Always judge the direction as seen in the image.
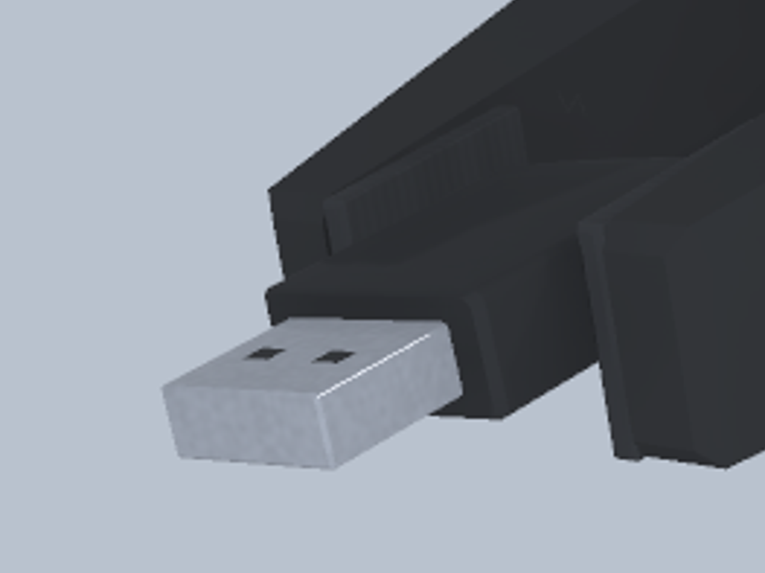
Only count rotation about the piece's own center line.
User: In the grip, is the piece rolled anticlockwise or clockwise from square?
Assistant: Anticlockwise
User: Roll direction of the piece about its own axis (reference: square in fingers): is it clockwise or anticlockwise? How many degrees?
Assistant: 5° anticlockwise
